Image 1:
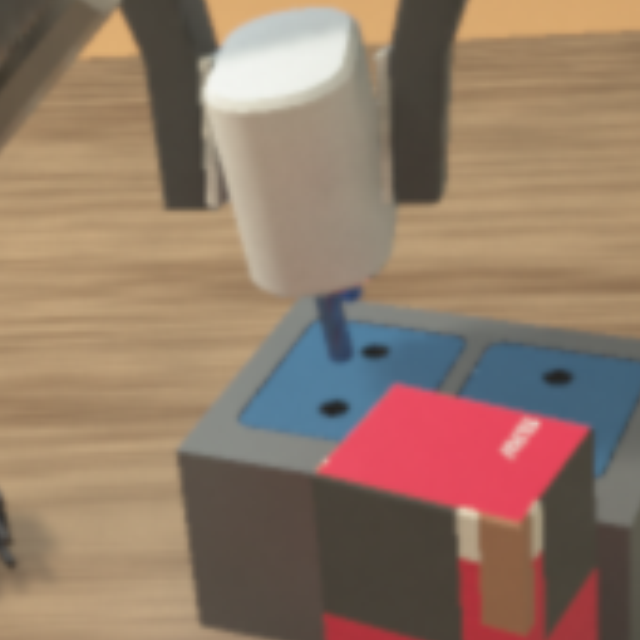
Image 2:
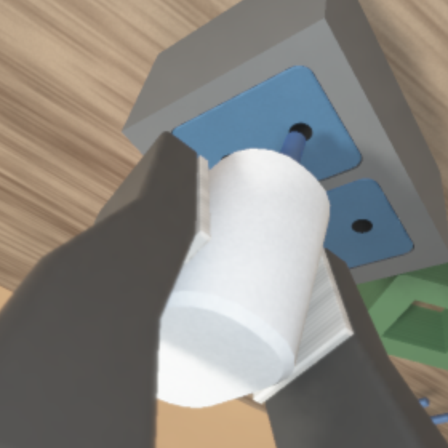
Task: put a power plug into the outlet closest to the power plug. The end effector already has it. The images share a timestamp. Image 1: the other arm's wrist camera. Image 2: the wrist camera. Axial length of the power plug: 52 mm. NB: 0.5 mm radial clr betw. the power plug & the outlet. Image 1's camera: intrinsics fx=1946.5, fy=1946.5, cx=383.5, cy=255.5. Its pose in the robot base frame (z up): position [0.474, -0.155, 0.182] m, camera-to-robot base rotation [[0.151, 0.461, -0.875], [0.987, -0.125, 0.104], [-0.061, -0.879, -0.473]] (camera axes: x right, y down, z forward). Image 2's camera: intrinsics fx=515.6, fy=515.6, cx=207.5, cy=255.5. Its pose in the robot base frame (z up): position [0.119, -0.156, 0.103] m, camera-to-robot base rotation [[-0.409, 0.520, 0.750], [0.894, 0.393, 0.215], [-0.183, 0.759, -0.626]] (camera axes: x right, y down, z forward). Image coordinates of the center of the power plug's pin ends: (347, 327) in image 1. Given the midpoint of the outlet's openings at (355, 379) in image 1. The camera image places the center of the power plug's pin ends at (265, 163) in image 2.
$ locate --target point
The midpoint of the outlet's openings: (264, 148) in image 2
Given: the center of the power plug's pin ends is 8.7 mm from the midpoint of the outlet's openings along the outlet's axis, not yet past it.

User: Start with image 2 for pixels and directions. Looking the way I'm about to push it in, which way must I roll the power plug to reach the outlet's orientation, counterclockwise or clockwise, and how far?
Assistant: Clockwise, 16°.
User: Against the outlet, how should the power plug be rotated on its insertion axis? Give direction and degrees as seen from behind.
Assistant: Clockwise 16°
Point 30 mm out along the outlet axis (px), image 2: (247, 243)
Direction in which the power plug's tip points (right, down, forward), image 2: [0.30, -0.71, 0.64]
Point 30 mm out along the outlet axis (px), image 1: (342, 224)
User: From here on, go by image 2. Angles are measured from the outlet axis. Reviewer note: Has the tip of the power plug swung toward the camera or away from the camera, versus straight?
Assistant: The tip has swung 2° away from the camera.
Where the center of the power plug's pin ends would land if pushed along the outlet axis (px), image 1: (350, 370)
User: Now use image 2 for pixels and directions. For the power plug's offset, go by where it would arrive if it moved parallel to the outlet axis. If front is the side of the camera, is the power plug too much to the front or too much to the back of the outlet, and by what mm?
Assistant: Too much to the front, 3 mm.
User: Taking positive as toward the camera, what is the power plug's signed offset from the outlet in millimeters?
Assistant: +3 mm
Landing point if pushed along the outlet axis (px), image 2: (269, 139)
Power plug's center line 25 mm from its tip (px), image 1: (317, 200)
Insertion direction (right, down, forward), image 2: [0.18, -0.76, 0.63]
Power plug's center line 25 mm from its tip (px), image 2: (234, 242)
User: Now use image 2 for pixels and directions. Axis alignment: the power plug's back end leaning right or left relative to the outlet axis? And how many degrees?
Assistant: 7° left
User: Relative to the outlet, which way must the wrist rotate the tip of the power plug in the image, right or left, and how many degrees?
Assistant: Left, 7 degrees
